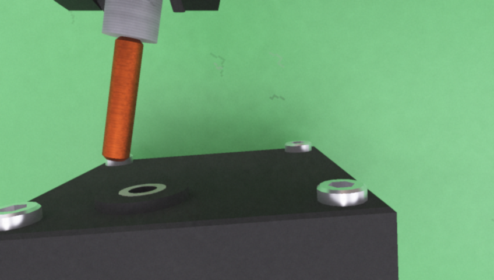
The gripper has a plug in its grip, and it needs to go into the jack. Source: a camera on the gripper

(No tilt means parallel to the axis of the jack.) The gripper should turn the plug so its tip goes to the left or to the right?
So the tip goes to the right.
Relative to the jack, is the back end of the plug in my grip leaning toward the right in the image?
Yes
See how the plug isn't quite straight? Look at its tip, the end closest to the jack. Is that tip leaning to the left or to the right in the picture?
Left
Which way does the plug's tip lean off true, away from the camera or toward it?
Away
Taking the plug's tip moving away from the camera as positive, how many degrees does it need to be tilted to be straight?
-4°
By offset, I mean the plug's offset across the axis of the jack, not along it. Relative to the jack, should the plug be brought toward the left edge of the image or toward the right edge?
It should be brought toward the right edge.
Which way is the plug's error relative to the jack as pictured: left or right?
Left
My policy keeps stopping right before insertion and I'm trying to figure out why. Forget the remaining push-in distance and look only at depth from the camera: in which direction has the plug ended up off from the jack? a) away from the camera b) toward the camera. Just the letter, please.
b
